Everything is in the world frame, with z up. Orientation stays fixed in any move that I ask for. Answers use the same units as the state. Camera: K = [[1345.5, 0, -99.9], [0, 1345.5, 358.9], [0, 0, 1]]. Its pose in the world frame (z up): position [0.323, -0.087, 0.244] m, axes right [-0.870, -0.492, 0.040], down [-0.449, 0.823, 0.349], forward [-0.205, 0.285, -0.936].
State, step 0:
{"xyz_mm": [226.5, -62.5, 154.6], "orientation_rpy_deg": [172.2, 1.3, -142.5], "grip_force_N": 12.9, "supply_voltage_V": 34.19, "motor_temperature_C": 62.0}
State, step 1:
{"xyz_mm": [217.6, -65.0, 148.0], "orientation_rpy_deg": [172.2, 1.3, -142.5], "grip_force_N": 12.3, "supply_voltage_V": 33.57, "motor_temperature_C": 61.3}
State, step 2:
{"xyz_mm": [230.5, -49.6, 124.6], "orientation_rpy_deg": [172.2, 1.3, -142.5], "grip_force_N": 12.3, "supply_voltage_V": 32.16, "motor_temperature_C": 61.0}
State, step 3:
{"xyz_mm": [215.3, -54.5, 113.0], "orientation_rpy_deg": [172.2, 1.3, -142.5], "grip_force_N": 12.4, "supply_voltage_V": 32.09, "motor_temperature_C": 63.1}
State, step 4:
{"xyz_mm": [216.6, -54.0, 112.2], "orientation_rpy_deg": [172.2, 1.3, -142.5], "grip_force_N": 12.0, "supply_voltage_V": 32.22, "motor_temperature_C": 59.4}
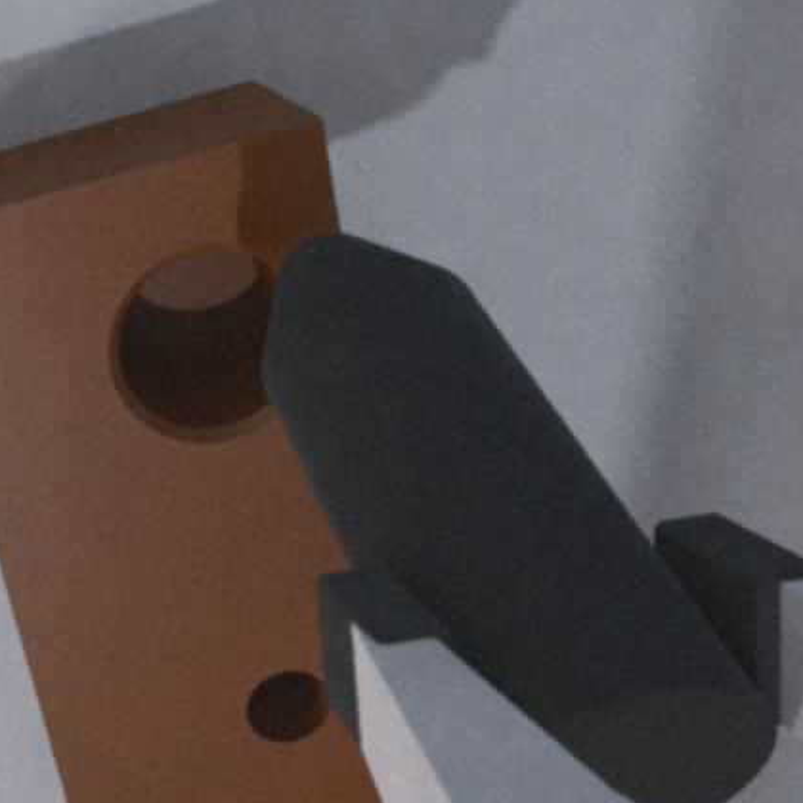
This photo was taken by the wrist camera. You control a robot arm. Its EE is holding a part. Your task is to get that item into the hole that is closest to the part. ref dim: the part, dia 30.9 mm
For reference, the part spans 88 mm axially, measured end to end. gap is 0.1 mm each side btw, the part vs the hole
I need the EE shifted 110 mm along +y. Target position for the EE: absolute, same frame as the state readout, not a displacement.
[216.6, 56.0, 112.2]
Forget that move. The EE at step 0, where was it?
[226.5, -62.5, 154.6]
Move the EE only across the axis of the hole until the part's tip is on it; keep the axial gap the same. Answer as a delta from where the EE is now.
[2.4, 20.2, 0.0]
